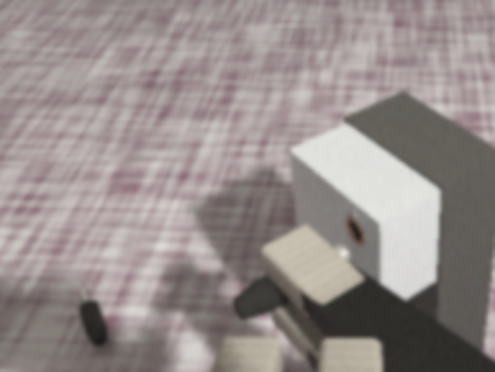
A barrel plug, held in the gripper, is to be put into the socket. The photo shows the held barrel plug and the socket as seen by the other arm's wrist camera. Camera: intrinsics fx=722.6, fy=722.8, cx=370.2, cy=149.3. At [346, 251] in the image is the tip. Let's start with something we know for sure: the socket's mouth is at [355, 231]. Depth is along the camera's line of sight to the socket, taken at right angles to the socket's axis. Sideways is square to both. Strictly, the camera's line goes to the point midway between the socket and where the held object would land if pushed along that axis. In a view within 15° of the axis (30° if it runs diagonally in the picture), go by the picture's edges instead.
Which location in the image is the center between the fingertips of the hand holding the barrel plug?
[289, 274]
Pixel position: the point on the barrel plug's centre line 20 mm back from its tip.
[282, 285]
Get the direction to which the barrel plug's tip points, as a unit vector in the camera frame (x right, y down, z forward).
[0.82, -0.39, 0.41]
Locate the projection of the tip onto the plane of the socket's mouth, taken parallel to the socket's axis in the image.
[356, 245]
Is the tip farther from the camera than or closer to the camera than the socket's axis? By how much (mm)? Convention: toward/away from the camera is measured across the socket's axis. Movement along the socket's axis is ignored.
4 mm farther
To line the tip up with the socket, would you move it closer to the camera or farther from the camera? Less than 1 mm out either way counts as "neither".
closer
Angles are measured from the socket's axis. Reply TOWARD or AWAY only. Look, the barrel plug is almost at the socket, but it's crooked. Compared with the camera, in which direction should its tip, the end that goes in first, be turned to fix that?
AWAY
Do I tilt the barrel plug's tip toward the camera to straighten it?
No.
